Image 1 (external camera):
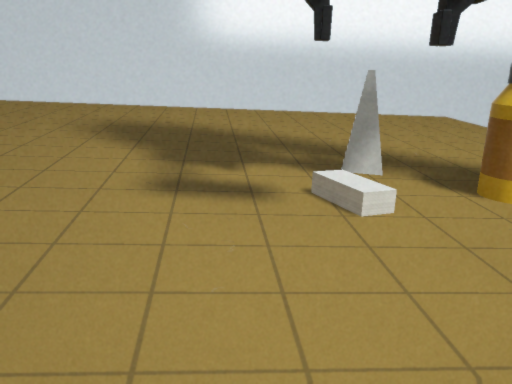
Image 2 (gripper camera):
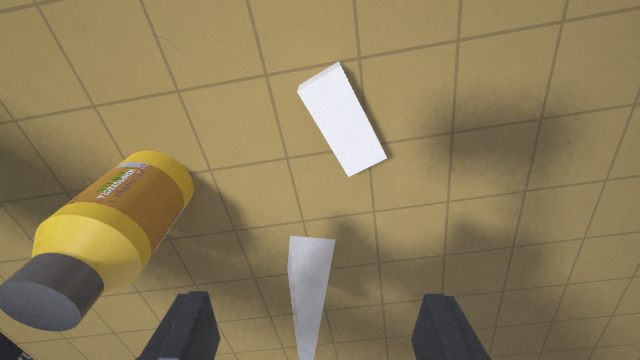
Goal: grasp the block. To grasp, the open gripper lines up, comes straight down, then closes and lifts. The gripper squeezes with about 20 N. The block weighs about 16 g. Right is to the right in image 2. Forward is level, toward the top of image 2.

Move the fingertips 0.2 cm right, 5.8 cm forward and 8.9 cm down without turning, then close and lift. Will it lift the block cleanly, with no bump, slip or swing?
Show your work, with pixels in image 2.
Open fingertips: (255, 75) and (388, 77)
Their height above the table: 0.8 cm
Way in: clear.
The fingers overlap it by 0.6 cm from their tips.
Width at the pads: 3.0 cm
Once gripped, the pads press on it about 10° from head-on.
Weight: about 16 g
Center of mass: (343, 122), 2.2 cm horizontally from the middle of where it's gripped
The pads can hold that.
Answer: Yes
